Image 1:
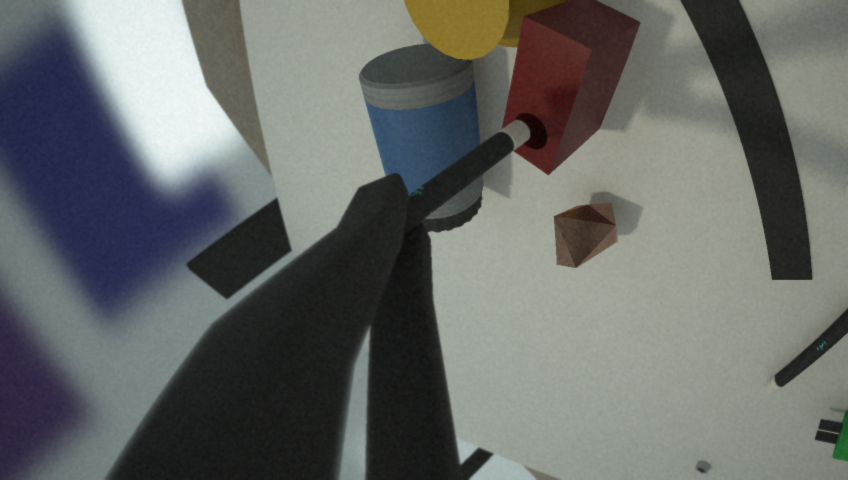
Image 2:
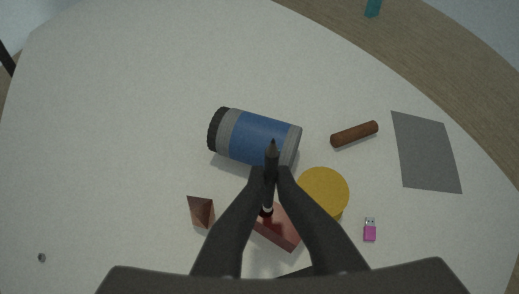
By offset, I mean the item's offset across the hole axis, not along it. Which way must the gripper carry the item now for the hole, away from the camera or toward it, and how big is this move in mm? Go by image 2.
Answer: Toward the camera, 1.4 mm.
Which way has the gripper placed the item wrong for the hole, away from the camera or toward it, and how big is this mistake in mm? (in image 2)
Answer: Away from the camera, 1.4 mm.
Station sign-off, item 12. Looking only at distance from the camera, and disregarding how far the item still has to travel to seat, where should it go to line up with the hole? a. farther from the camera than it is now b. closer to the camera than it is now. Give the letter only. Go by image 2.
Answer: b
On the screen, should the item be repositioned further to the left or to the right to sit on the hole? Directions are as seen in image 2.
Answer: It should be repositioned further to the left.
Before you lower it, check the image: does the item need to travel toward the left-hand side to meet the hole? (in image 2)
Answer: Yes
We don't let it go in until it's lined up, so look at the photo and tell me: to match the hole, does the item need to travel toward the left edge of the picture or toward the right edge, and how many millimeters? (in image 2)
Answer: Toward the left edge, 2.1 mm
